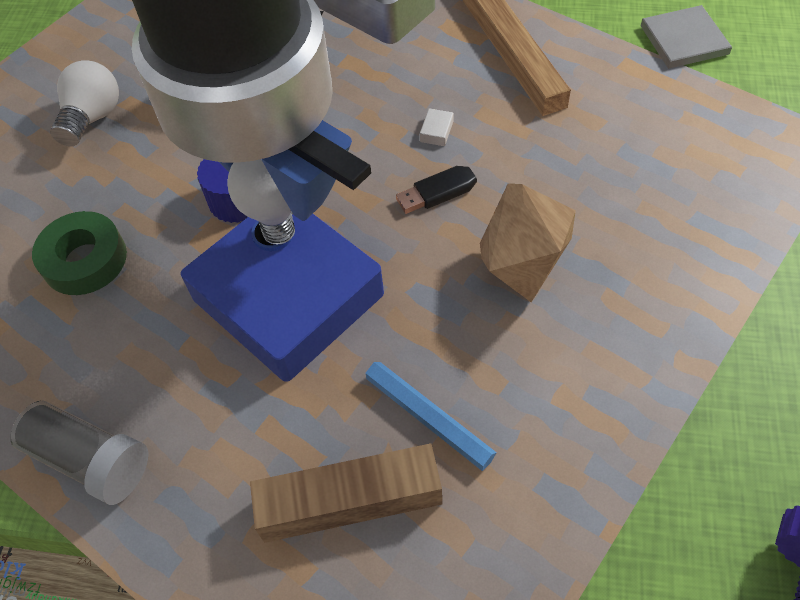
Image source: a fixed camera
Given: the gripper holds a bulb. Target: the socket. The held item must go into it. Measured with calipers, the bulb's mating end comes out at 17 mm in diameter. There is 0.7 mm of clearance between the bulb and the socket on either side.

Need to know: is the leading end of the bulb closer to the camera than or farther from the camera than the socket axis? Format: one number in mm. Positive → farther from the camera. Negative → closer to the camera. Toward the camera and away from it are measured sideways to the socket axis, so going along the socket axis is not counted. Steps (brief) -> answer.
Leading end at (279, 232), socket at (272, 230)
Gap along the axis ≈ 1.1 mm
Pushed straight in, it lands at (279, 233)
Its miss has a component of 4.4 px closer to the camera
Scale that way ≈ 1.56 px/mm
Offset = 4.4 / 1.56 = 2.8 mm
Answer: -2.8
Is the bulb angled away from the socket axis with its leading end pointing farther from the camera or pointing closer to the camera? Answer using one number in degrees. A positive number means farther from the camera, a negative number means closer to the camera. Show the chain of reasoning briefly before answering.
If it were straight, the bulb would be seen about 38° from end-on
It's seen about 38° from end-on
Its upper end leans 38 - 38 = 0°
Answer: 0
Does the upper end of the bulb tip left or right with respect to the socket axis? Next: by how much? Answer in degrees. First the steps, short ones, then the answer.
Leading end at (279, 232)
50 mm back along its center line: (260, 166)
If it were straight, that would be at (260, 166)
The difference has a component of 0.4 px right
At about 2.22 px/mm, that's 0.4 / 2.22 = 0.2 mm
Its upper end leans asin(0.2 / 50) = 0° that way
Answer: 0°
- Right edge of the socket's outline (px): (289, 225)
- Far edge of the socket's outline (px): (268, 217)
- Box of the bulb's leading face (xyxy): [264, 220, 294, 244]
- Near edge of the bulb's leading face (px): (282, 243)
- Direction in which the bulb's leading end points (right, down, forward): [0.04, 0.53, 0.85]
